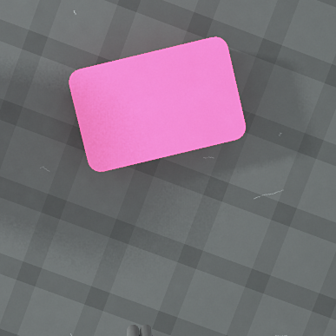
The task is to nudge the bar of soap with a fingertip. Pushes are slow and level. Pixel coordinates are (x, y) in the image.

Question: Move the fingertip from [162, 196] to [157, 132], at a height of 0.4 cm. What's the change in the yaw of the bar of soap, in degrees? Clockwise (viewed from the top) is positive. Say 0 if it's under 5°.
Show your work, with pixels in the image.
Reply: In the image, it goes mostly up.
The center of mass is at [155, 105].
The push's line passes through the center of mass.
Pushing up, through the center of mass, slides it with almost no turn.
Answer: 0
